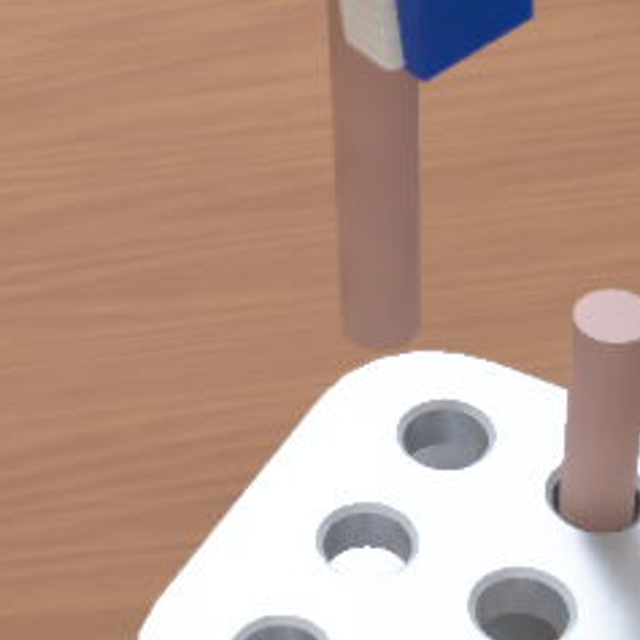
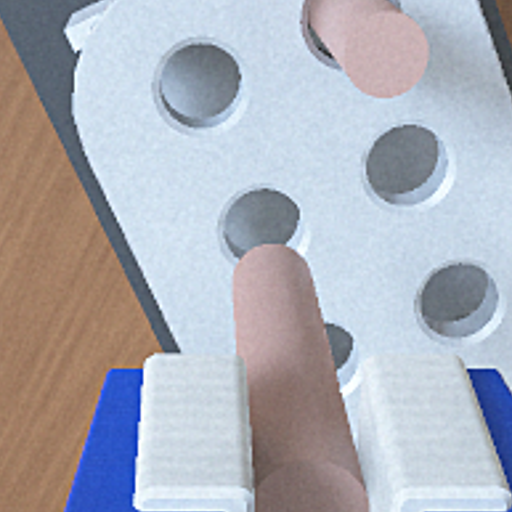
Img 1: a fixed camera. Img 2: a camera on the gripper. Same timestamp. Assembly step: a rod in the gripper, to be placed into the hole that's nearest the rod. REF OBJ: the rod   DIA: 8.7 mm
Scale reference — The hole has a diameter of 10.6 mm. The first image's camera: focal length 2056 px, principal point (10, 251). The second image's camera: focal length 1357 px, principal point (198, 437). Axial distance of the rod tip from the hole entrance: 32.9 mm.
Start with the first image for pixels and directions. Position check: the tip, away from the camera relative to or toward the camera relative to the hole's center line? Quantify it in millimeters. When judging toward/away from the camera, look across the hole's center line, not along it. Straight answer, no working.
away, 3.1 mm
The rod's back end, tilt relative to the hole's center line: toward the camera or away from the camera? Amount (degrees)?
away, 1 degree
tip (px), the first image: (380, 323)
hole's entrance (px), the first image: (367, 540)
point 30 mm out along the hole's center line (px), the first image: (364, 362)
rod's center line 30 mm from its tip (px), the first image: (374, 105)
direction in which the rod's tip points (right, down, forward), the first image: [0.14, 0.76, 0.64]
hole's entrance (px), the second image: (264, 230)
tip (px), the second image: (271, 282)
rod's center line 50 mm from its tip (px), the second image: (305, 489)
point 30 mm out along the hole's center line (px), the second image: (281, 303)
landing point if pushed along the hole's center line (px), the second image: (254, 205)
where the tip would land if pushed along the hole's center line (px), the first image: (382, 521)
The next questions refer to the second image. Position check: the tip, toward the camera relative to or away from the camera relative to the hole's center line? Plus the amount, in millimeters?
toward, 3.6 mm
